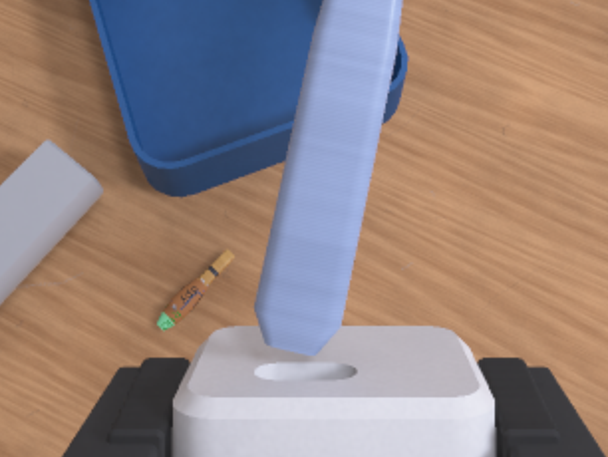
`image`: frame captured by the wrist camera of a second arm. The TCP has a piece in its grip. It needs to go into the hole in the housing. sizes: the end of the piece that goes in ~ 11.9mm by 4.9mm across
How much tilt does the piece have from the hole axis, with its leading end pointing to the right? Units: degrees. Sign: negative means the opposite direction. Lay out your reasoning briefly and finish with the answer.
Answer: Leading end at (290, 348)
30 mm back along its center line: (337, 123)
If it were straight, that would be at (291, 118)
The difference has a component of 45.9 px to the right
At about 7.28 px/mm, that's 45.9 / 7.28 = 6.3 mm
Its back end leans asin(6.3 / 30) = 12° that way, so its leading end points to the left
Answer: -12
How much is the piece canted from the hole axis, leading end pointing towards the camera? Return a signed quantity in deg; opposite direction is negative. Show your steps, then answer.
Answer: If it were straight, the piece would be seen about 73° from end-on
It's seen about 74° from end-on
Its back end leans 74 - 73 = 1° further from the camera, so its leading end points nearer to the camera
Answer: 1
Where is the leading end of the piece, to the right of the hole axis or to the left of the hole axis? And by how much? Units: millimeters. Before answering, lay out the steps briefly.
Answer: Leading end at (290, 348), hole at (305, 371)
Gap along the axis ≈ 2.9 mm
Pushed straight in, it lands at (290, 370)
Its miss has a component of 15.4 px to the left
Scale that way ≈ 7.57 px/mm
Offset = 15.4 / 7.57 = 2.0 mm
Answer: left, 2.0 mm
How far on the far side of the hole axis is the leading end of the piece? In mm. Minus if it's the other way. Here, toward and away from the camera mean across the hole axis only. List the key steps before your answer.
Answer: Leading end at (290, 348), hole at (305, 371)
Gap along the axis ≈ 2.9 mm
Pushed straight in, it lands at (290, 370)
Its miss has a component of 0.5 px further from the camera
Scale that way ≈ 2.62 px/mm
Offset = 0.5 / 2.62 = 0.2 mm
Answer: 0.2
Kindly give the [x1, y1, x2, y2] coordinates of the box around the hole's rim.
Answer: [254, 362, 356, 380]
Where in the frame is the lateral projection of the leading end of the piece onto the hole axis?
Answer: (305, 348)
